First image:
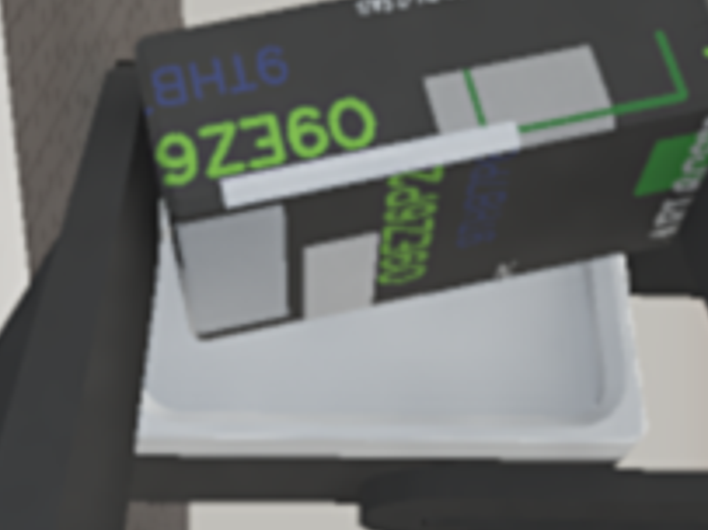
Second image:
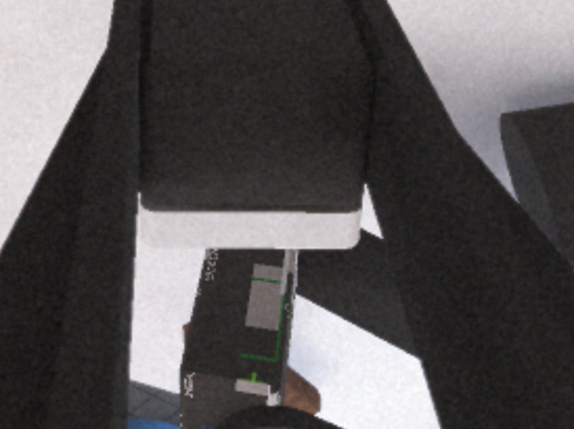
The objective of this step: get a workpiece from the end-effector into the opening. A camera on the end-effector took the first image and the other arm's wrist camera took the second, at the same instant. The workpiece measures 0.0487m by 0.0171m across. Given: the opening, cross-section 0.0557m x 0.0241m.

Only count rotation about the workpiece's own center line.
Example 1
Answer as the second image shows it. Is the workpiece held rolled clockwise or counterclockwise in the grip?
clockwise
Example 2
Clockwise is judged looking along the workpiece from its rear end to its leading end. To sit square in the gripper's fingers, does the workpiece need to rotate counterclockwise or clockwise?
clockwise
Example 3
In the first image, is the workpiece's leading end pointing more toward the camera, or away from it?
away
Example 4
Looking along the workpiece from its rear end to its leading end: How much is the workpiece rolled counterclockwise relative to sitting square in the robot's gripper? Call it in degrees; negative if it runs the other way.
12
